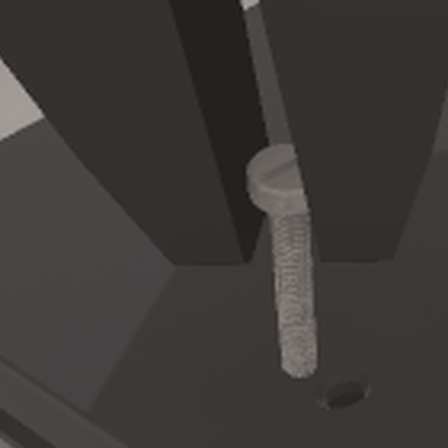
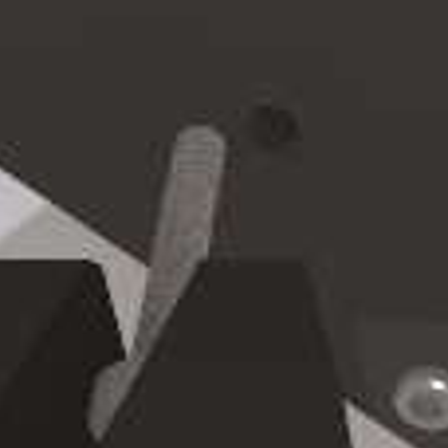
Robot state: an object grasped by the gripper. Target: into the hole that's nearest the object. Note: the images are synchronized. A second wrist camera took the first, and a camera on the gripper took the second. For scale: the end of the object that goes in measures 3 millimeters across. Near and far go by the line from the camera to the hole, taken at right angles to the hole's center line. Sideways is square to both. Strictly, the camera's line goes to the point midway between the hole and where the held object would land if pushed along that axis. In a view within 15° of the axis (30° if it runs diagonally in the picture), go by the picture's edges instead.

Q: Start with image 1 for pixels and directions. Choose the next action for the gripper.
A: Swing the object's tail end 10° left and 13° farther from the camera, pivoting on its tip. Shift the object 2.8 mm right and 1.7 mm closer to the camera. Then slide it straight in.
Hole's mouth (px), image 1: (342, 389)
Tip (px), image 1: (299, 365)
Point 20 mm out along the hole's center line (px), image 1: (280, 187)
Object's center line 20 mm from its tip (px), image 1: (287, 184)
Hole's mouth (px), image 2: (268, 133)
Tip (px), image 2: (201, 143)
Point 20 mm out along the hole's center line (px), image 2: (130, 341)
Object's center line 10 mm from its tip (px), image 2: (178, 261)
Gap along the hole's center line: 2.5 mm
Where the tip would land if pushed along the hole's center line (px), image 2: (216, 122)
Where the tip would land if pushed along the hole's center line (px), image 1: (307, 387)
